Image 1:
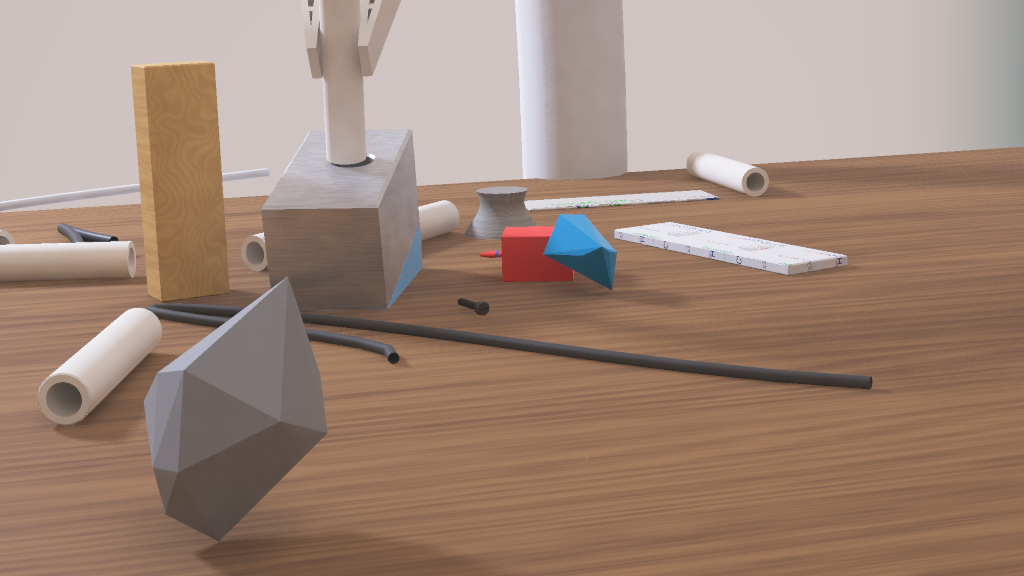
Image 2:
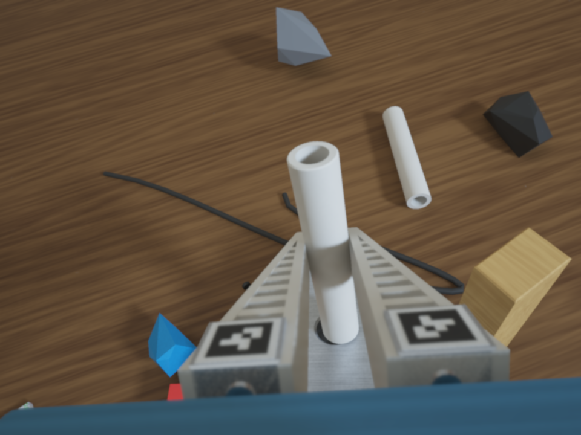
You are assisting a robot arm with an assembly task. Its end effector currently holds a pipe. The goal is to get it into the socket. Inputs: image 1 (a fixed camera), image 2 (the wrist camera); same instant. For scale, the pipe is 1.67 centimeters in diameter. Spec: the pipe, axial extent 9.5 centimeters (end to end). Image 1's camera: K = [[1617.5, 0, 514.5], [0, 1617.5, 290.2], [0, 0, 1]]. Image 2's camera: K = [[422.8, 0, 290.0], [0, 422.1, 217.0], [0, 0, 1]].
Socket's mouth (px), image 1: (353, 159)
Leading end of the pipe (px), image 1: (346, 158)
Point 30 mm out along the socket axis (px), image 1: (346, 91)
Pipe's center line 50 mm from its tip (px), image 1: (341, 42)
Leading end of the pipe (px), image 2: (340, 327)
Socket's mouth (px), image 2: (334, 327)
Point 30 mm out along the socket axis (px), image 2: (330, 284)
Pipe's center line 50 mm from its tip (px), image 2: (328, 253)
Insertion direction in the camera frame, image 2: [0.12, 0.77, 0.63]
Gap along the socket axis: 1 mm
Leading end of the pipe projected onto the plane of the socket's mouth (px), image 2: (340, 328)
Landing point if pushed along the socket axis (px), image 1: (346, 159)
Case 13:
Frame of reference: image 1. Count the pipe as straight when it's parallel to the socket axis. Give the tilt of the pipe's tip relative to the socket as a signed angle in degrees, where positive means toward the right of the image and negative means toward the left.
-3°
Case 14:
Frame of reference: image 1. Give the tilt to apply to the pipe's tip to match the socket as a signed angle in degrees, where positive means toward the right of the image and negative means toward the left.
+3°
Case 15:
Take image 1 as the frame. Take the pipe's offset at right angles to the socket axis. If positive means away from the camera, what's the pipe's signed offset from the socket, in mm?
+1 mm
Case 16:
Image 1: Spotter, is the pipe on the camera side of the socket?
No
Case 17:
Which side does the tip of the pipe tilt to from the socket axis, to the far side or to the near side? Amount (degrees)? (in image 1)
Near side, 1 degree
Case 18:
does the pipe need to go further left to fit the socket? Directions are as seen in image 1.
no
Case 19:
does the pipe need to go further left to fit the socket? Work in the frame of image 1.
no
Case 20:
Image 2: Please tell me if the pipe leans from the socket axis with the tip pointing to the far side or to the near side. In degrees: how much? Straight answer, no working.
Far side, 1 degree
